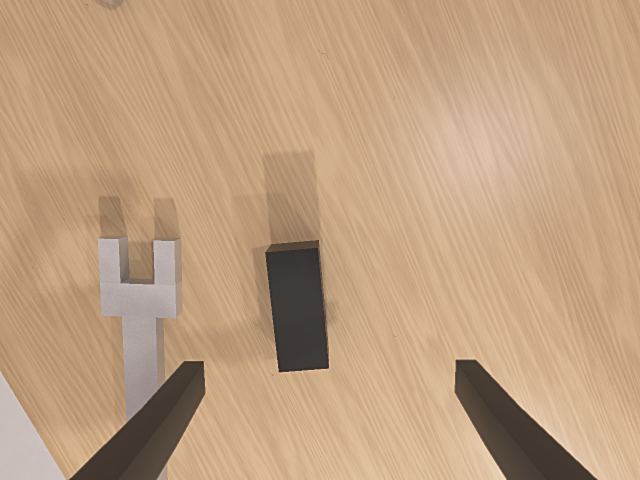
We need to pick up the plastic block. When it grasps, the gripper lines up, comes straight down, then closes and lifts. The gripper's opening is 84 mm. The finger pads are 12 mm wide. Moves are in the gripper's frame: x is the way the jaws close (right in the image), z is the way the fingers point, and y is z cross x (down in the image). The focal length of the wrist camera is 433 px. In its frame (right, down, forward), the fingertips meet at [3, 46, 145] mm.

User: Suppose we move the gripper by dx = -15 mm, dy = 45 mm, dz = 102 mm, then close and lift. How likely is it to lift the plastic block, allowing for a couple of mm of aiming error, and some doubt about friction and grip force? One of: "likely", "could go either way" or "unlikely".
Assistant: could go either way

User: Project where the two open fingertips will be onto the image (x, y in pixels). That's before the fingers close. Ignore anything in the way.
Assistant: [232, 366] and [375, 365]

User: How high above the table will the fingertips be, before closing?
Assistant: 7 mm

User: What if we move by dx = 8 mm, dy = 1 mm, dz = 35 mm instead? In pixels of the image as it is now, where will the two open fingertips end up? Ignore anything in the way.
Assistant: [246, 340] and [448, 339]

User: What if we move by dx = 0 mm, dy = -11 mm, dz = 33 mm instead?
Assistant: [225, 312] and [432, 311]
